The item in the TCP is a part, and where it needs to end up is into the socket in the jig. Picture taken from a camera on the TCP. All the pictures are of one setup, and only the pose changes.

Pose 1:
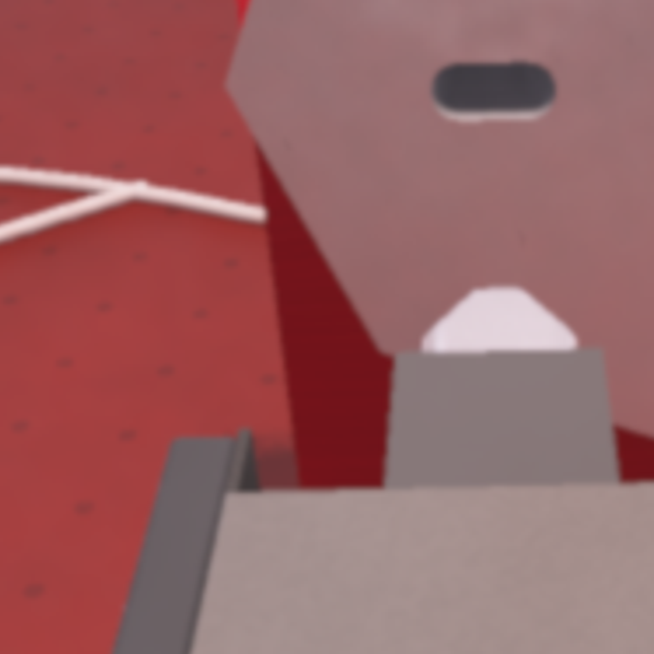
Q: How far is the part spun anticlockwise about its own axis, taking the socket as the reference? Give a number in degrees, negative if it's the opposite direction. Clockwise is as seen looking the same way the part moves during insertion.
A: 0

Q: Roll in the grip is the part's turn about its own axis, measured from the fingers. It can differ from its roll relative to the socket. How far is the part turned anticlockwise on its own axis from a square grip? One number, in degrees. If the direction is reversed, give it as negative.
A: 0

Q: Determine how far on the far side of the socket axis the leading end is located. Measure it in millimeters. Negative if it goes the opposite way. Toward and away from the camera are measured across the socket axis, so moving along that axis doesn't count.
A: 0.0

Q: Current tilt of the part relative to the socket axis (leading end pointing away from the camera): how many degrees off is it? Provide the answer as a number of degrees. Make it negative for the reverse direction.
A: 0

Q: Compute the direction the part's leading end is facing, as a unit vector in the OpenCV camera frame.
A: [-0.03, -0.59, 0.81]

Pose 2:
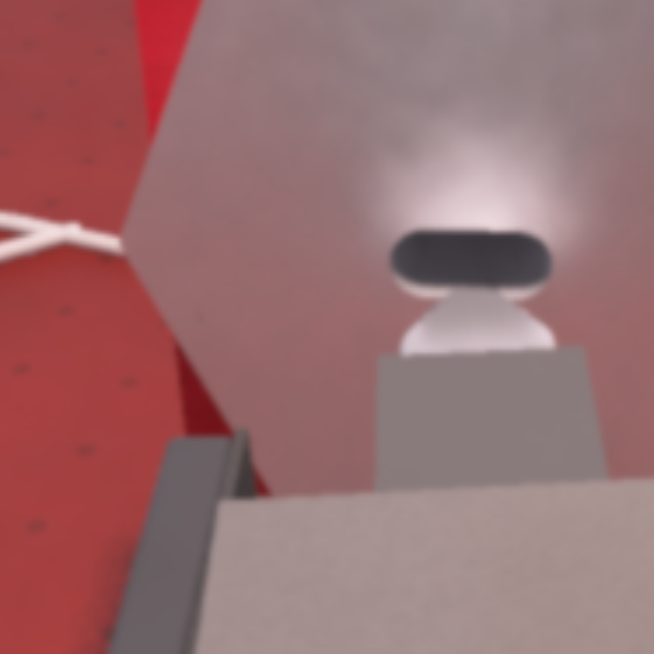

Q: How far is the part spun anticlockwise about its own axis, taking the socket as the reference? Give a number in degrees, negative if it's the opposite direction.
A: +3

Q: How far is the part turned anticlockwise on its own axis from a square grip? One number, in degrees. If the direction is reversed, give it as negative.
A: 0

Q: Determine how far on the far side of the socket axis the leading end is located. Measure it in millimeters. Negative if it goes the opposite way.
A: +3.6

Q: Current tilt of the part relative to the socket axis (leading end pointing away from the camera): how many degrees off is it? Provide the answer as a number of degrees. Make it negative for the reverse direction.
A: 0

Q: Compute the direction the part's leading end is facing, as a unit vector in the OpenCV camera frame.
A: [-0.08, -0.58, 0.81]

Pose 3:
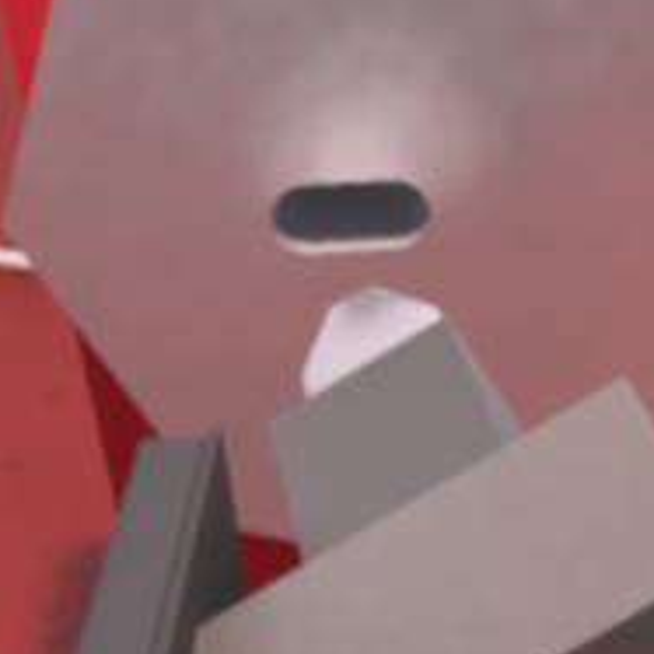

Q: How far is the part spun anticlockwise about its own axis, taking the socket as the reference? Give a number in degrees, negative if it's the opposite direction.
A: +26

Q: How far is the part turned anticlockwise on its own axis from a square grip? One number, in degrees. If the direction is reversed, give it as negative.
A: +26

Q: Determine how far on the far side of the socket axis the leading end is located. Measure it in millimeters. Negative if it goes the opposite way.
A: +4.8

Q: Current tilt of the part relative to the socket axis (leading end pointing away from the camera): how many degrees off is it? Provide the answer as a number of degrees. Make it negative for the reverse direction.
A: 0

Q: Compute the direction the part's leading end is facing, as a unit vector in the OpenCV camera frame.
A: [-0.29, -0.57, 0.77]

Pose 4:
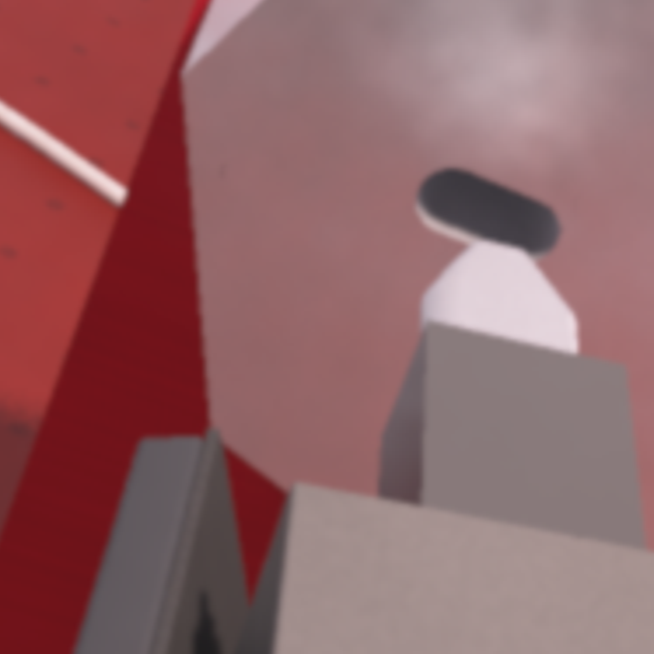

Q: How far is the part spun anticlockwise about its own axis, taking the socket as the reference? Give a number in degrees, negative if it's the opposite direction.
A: +7

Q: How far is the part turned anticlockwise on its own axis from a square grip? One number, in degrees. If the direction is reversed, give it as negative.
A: -19

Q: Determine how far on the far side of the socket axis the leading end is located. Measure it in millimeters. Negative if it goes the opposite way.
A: -2.6

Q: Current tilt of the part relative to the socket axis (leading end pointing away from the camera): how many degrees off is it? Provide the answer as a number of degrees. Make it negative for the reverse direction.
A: -10

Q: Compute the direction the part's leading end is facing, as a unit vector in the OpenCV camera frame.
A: [-0.03, -0.71, 0.70]
